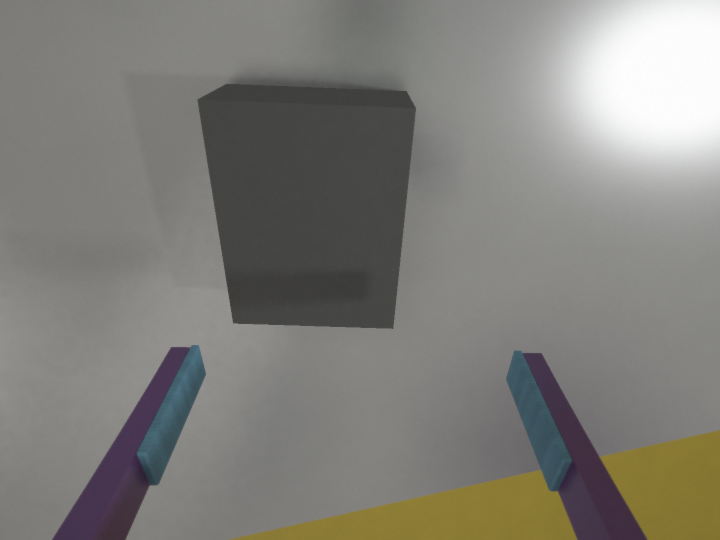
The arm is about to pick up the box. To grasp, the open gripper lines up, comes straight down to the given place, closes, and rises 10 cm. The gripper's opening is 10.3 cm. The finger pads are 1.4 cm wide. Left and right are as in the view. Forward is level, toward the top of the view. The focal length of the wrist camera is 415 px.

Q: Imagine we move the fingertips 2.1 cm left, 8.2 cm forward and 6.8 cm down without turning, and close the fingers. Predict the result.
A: The fingers miss it, and close on air.
